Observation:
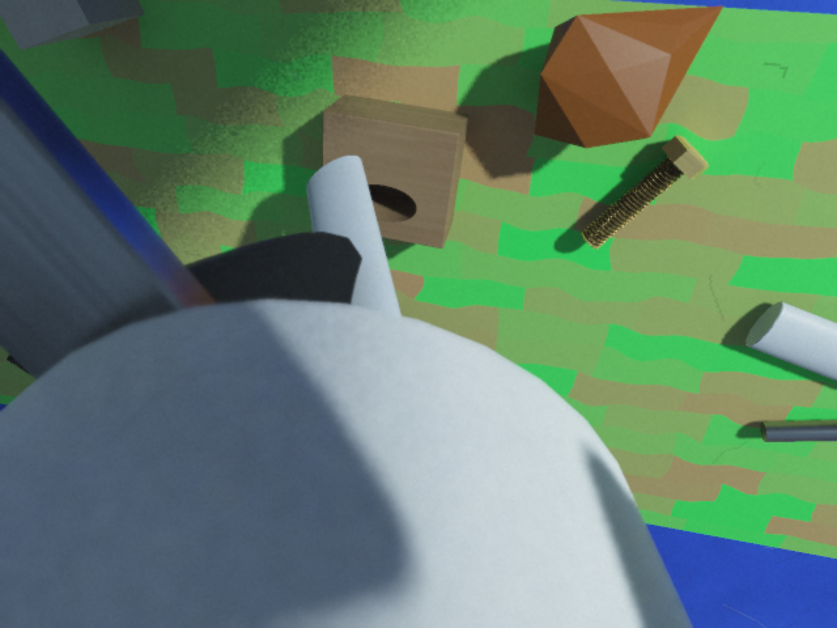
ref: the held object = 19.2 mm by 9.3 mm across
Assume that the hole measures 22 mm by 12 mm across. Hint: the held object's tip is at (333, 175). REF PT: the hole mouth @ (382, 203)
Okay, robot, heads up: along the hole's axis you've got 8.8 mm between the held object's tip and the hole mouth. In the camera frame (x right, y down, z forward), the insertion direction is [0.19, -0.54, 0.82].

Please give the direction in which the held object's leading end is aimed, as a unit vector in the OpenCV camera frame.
[-0.21, -0.76, 0.61]
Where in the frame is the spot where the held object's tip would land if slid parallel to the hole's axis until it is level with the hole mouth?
(342, 165)
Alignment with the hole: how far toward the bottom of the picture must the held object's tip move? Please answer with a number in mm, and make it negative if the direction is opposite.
11
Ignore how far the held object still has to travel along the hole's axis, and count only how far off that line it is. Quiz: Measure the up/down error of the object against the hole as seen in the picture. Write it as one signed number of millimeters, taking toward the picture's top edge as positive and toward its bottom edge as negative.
+11 mm
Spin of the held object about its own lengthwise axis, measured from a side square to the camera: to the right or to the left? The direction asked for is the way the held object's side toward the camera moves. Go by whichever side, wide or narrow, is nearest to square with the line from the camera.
Left
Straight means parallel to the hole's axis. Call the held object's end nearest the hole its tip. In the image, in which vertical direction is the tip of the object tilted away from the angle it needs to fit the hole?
Up
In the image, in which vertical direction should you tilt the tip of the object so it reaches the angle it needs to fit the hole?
Down
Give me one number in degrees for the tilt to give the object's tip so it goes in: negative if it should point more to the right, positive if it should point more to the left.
-23°
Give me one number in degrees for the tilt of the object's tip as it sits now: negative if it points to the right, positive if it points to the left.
+23°
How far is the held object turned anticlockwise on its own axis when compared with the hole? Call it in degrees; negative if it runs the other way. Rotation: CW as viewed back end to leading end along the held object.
38
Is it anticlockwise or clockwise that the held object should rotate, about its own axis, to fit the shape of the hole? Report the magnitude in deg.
38 deg clockwise
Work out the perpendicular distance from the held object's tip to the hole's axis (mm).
17
